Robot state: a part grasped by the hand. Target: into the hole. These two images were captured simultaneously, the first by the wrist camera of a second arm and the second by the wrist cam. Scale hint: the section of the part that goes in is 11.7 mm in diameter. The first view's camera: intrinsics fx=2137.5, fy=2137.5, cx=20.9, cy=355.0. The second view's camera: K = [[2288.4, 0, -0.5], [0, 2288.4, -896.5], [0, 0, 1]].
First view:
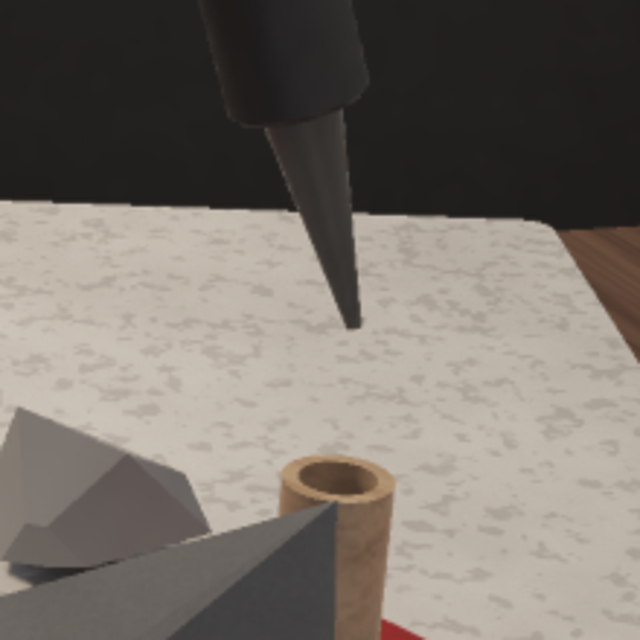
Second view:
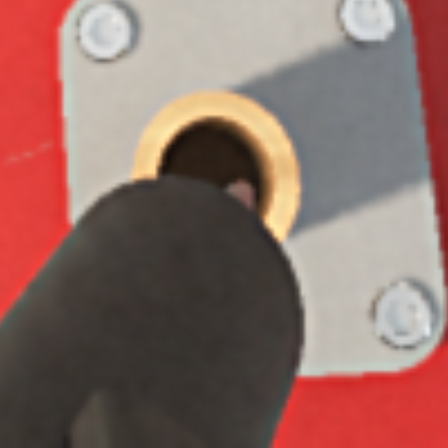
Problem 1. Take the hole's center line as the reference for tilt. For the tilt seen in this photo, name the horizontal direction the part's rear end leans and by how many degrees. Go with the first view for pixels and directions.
Left, 17.3°

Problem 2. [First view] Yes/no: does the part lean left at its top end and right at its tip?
yes

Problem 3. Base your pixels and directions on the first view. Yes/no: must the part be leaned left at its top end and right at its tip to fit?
no

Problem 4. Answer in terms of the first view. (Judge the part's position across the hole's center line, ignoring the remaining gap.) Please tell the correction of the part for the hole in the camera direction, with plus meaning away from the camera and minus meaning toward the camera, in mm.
+2.1 mm

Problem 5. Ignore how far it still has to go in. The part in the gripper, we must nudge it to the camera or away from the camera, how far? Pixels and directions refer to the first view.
Away from the camera, 2.1 mm.
